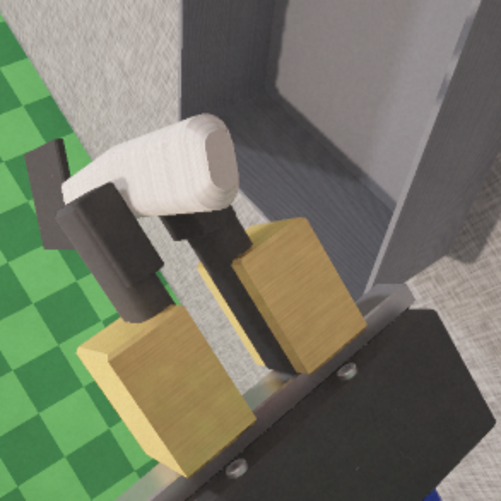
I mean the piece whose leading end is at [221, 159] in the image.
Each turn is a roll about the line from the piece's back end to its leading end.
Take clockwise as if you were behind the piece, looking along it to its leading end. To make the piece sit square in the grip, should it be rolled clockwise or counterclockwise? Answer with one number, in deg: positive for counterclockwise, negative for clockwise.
-21.5
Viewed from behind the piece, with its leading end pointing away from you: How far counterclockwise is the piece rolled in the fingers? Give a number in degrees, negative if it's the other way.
21.5
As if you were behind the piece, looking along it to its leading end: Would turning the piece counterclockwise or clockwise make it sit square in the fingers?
Clockwise
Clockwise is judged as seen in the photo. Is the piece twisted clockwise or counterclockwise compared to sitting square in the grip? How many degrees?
Clockwise, 21.5°
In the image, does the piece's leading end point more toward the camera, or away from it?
Toward
